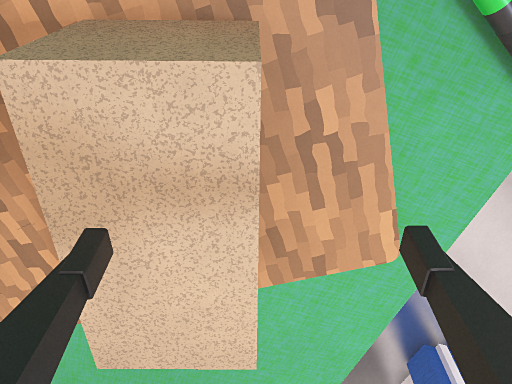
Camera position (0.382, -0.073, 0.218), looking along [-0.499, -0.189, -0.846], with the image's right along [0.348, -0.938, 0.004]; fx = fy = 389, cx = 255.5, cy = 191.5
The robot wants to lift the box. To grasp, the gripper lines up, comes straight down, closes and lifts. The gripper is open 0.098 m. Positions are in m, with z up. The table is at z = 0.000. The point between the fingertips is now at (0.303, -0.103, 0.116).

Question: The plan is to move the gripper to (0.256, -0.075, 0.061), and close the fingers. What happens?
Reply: It's held firmly, and lifts cleanly.

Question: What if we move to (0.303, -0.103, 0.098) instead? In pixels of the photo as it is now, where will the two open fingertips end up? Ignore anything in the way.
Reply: (125, 211) and (386, 209)

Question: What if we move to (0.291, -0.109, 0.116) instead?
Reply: (122, 269) and (398, 267)

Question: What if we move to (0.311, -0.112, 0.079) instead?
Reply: (163, 174) and (401, 172)
